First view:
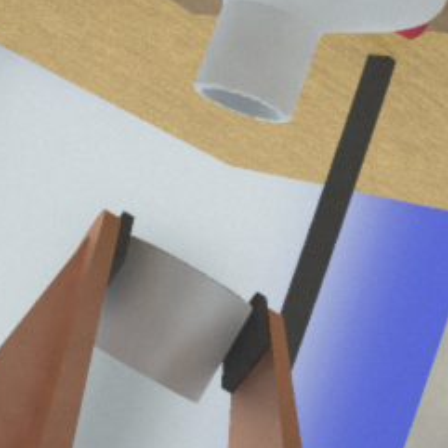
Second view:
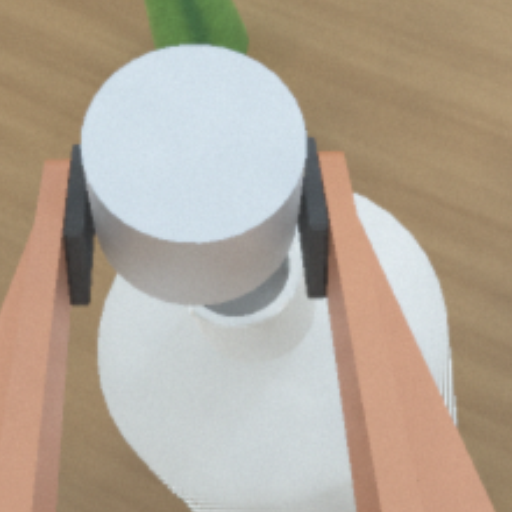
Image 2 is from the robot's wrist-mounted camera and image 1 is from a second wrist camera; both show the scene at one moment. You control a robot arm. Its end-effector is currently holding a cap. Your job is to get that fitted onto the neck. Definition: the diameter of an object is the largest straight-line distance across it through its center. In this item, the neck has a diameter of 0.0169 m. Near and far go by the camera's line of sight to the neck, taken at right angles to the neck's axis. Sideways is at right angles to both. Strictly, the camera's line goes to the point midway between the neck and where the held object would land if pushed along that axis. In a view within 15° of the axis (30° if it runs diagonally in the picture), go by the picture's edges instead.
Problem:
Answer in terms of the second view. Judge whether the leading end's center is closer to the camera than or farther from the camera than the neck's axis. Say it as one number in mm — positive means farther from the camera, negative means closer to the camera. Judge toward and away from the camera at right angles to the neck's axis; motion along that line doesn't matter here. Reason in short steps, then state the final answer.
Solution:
The second view: leading end at [195, 212], neck at [238, 268]
The first view: leading end at [189, 271], neck at [241, 104]
Let g be the gap along the axis, d the offset away from the second view's camera, and s the offset to the right in the second view
s ≈ -1.8 mm
In the second view it looks 7.7 mm out along the axis: 0.41 g + 0.91 d + 0.01 s = 7.7
In the first view it looks 27.1 mm out along the axis: 0.98 g + 0.19 d + 0.03 s = 27.1
Solving: g = 28.6 mm, d = -4.4 mm
Final answer: -4.4
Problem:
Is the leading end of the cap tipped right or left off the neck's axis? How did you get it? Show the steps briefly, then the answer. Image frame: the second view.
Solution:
Leading end at [195, 212]
10 mm back along its center line: [194, 172]
If it were straight, that would be at [177, 173]
The difference has a component of 16.4 px right
At about 9.42 px/mm, that's 16.4 / 9.42 = 1.7 mm
Its rear end leans asin(1.7 / 10) = 10° that way, so its leading end points left
Final answer: Left
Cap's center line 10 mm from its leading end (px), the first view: [157, 326]
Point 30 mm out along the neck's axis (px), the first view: [179, 278]
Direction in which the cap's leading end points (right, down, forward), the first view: [0.49, -0.84, 0.21]
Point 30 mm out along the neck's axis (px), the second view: [192, 168]
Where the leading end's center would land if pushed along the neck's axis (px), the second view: [239, 302]
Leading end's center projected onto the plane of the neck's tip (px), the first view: [250, 101]
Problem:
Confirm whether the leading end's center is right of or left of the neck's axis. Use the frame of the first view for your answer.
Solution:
Right
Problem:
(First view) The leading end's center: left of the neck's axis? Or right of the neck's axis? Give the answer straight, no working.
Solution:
Right
